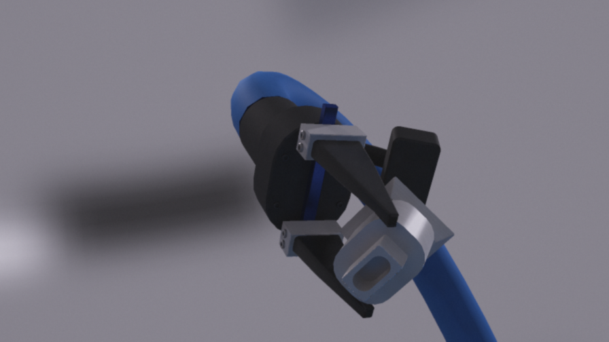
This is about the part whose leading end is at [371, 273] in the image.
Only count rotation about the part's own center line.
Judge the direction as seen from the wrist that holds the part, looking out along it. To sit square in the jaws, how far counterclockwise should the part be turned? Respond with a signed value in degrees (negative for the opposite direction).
-29
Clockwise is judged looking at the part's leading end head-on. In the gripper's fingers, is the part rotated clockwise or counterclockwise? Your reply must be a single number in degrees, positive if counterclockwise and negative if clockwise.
-29
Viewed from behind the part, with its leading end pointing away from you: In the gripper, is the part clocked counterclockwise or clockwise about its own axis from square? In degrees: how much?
29° counterclockwise
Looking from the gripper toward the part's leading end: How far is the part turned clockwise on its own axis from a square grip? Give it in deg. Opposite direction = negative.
-29
